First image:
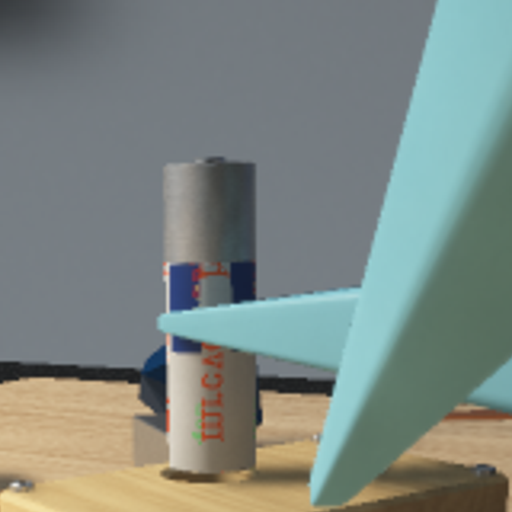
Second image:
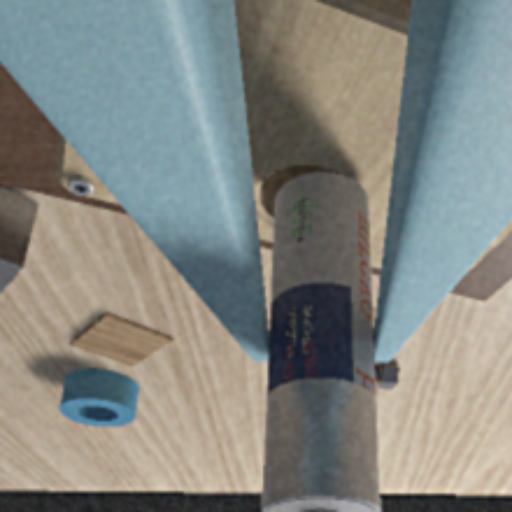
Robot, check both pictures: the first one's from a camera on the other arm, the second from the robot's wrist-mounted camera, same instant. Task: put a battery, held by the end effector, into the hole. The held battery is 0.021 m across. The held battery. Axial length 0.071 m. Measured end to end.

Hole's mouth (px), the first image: (209, 472)
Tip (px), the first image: (212, 465)
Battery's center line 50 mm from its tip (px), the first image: (210, 253)
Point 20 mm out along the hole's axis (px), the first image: (208, 391)
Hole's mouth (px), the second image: (306, 202)
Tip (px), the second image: (322, 203)
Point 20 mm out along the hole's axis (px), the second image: (304, 275)
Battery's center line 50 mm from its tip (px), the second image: (321, 409)
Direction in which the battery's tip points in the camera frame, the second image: [0.00, -0.89, 0.45]
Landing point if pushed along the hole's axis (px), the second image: (322, 193)
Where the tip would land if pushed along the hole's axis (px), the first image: (212, 476)
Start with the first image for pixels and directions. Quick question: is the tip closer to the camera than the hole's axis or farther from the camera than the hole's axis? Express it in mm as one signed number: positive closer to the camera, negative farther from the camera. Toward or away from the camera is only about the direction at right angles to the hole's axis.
4.7
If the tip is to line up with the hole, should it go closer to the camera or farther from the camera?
Farther
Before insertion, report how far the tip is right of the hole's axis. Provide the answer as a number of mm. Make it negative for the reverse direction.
0.8
